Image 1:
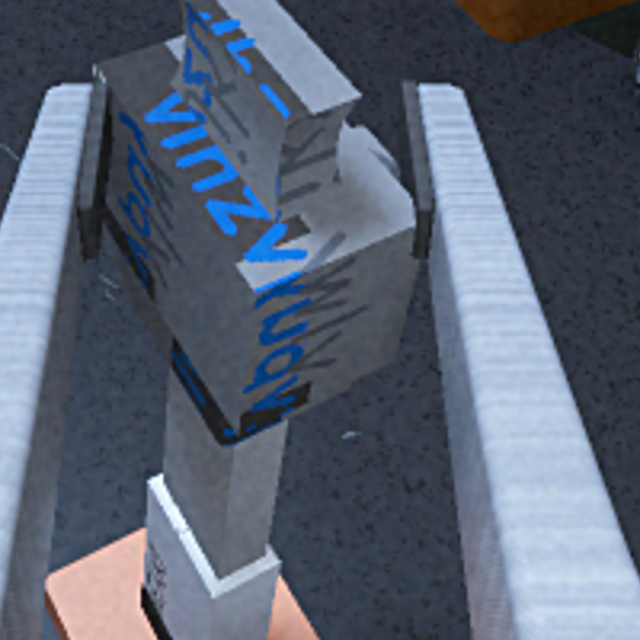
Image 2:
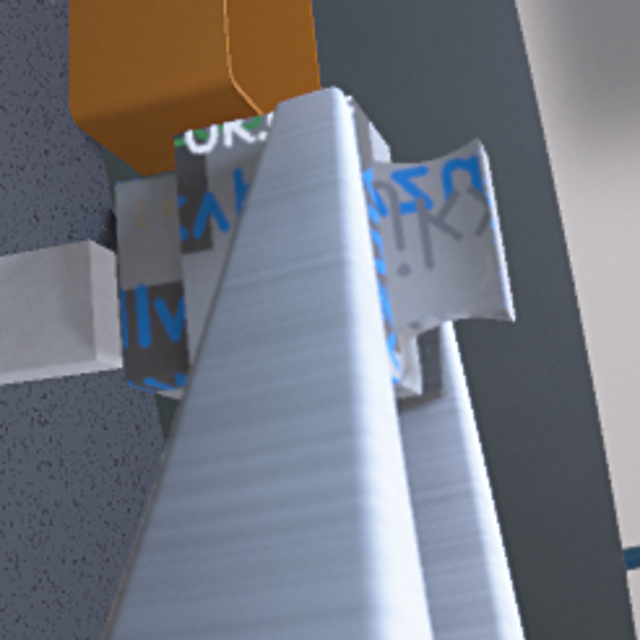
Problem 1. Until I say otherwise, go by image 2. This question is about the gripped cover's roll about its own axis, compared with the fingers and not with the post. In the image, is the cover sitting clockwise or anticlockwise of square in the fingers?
anticlockwise

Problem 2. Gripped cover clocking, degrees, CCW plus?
+31°

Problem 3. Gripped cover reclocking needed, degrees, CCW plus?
-31°
